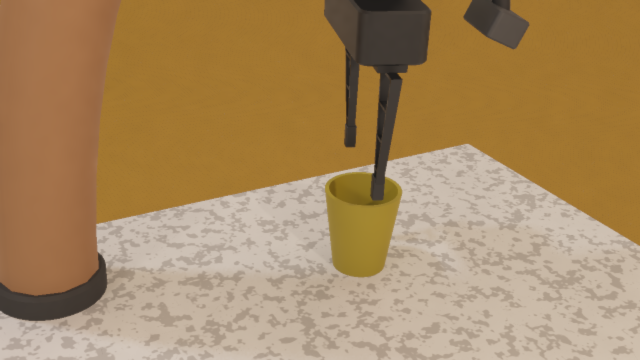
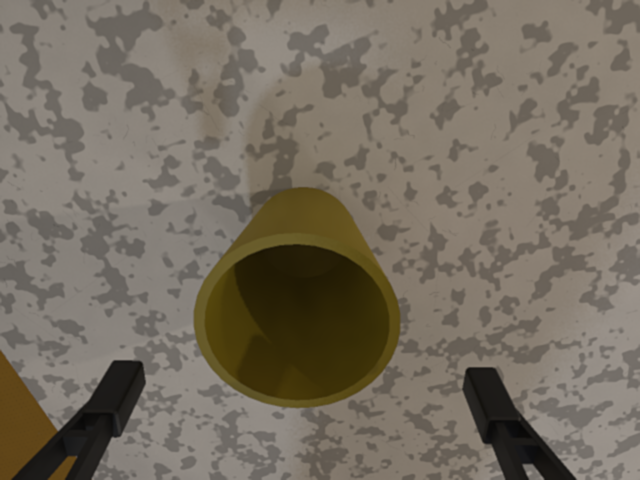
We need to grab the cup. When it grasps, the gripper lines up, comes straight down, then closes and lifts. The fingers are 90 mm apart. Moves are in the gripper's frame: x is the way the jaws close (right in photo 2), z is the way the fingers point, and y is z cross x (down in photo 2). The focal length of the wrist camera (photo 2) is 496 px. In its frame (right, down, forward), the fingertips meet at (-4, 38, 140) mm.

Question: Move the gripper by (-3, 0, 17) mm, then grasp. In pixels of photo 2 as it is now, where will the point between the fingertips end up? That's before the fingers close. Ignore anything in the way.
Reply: (295, 341)

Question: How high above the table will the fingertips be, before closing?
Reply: 76 mm

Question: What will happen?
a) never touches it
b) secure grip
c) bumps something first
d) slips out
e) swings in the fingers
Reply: a

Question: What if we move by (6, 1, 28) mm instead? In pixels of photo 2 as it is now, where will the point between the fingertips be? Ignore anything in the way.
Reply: (326, 322)

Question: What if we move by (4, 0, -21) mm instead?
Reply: (318, 431)
